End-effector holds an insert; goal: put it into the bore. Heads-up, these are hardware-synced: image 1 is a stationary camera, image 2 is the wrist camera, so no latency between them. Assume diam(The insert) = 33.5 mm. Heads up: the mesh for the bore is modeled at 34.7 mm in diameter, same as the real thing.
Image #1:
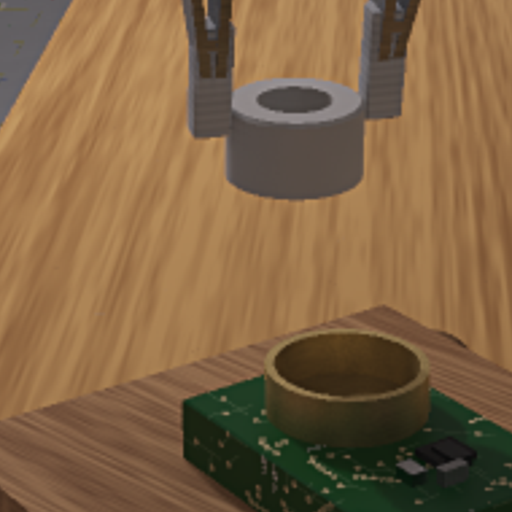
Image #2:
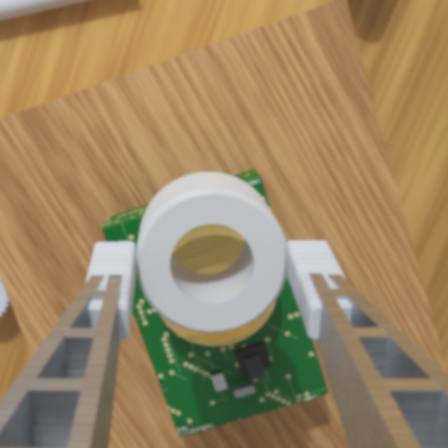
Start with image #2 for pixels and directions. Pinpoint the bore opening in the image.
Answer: (215, 288)
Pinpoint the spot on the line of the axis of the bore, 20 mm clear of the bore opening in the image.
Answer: (219, 311)
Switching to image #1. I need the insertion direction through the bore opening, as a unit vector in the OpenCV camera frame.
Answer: [0.04, 0.94, 0.35]
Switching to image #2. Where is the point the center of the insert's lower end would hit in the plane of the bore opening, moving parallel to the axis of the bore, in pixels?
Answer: (200, 204)
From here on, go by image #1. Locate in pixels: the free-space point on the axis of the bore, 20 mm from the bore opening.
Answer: (347, 286)
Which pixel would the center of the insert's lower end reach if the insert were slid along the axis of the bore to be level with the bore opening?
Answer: (293, 320)
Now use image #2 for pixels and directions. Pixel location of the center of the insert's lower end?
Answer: (207, 238)
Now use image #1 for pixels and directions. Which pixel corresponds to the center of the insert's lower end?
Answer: (293, 173)
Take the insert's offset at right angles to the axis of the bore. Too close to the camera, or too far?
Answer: Too far.
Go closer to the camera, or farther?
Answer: Closer.
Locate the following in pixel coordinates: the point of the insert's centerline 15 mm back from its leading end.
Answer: (294, 115)
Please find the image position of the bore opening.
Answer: (346, 363)
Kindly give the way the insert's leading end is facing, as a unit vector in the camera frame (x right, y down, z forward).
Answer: [0.03, 0.93, 0.38]
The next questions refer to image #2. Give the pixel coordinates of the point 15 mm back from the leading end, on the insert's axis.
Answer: (210, 258)
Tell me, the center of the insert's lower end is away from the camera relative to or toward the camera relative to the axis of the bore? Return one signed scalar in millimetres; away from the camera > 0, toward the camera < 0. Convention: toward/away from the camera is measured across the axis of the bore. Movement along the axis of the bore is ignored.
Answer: -27.1
